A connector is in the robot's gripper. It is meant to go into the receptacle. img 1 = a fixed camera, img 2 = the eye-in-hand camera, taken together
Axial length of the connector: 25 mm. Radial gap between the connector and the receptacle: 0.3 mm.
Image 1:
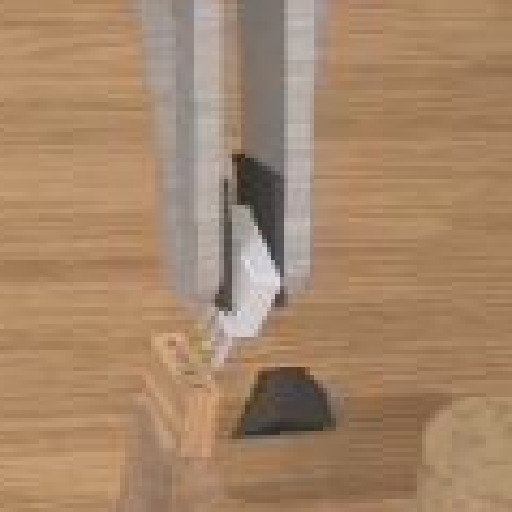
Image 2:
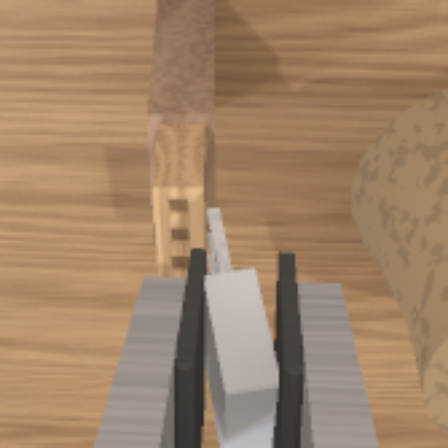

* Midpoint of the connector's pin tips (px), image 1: (203, 336)
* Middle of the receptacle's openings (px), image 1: (186, 363)
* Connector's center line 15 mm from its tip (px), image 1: (231, 281)
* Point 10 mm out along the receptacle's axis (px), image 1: (192, 319)
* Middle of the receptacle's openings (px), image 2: (180, 250)
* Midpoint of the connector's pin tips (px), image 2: (213, 245)
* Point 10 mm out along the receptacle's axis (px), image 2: (178, 303)
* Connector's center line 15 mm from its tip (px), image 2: (234, 348)
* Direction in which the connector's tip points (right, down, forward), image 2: [-0.16, -0.78, 0.60]
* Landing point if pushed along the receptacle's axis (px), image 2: (213, 228)
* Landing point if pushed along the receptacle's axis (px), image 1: (201, 351)
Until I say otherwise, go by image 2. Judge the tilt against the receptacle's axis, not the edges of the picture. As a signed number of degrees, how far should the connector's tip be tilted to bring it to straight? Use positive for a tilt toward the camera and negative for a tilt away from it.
-14°
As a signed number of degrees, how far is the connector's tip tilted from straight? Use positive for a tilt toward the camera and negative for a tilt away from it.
+14°
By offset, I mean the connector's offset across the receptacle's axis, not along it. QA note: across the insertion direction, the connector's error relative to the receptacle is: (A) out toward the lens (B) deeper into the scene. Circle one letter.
A
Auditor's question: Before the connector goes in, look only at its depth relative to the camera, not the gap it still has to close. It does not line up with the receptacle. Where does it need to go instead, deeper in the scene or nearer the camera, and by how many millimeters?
Deeper in the scene, 4 mm
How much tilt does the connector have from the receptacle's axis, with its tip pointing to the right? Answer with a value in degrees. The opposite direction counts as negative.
-10
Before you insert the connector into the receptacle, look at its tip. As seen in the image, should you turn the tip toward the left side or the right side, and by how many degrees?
The right side, 10 degrees
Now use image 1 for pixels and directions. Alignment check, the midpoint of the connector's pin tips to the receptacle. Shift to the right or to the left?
Left
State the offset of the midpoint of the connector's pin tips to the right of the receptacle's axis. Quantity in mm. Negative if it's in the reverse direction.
+3
